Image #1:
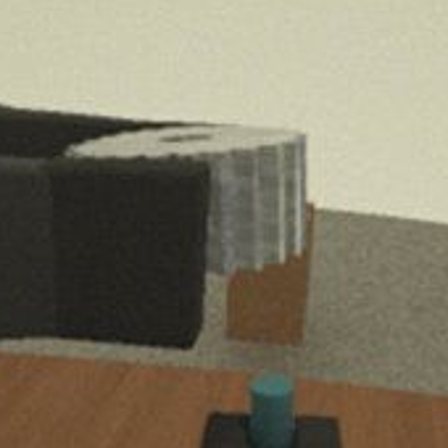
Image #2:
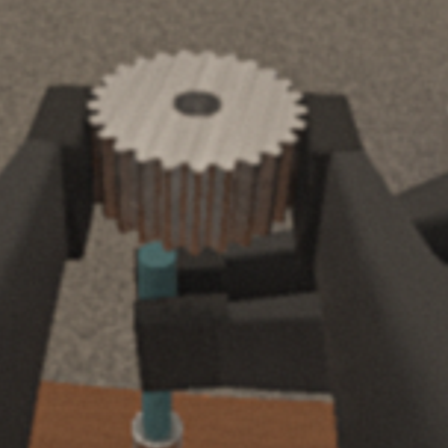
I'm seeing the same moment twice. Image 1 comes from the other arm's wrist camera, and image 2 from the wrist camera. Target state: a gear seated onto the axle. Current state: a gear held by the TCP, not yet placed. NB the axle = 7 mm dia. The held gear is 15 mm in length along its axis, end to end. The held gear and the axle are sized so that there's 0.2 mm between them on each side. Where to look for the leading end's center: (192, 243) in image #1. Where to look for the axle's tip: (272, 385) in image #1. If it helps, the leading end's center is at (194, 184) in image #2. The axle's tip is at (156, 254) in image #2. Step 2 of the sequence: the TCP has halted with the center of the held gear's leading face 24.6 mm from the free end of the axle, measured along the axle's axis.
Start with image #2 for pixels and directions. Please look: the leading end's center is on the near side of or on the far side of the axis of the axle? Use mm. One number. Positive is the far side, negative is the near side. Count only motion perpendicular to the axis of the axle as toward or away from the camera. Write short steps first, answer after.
Image #2: leading end at (194, 184), axle at (156, 254)
Image #1: leading end at (192, 243), axle at (272, 385)
Let g be the gap along the axis, d the offset away from image #2's camera, and s the offset to the right in image #2
s ≈ 6.1 mm
In image #2 it looks 10.9 mm out along the axis: 0.74 g + 0.67 d - 0.02 s = 10.9
In image #1 it looks -11.3 mm across the axis (right is positive): 1.0 d - 0.05 s = -11.3
Solving: g = 24.8 mm, d = -11.0 mm
So: -11.0

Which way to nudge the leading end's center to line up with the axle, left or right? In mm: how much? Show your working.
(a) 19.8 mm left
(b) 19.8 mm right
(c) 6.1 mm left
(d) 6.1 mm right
Leading end at (194, 184), axle at (156, 254)
Gap along the axis ≈ 24.6 mm
Pushed straight on, it lands at (189, 297)
Its miss has a component of 33.9 px right
Scale that way ≈ 5.54 px/mm
Offset = 33.9 / 5.54 = 6.1 mm
So: c

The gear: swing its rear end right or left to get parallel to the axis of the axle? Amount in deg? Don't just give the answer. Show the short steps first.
Leading end at (194, 184)
10 mm back along its center line: (196, 130)
If it were straight, that would be at (195, 129)
The difference has a component of 0.3 px right
At about 6.75 px/mm, that's 0.3 / 6.75 = 0.0 mm
Its rear end leans asin(0.0 / 10) = 0° that way
So: 0°

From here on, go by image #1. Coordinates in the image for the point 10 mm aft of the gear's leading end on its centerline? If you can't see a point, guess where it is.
(187, 172)

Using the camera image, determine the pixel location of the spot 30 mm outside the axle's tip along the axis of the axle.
(275, 198)

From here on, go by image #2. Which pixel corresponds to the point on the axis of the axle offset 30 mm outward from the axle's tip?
(156, 116)

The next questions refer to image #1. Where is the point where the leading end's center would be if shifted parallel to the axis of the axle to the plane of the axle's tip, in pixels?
(197, 400)
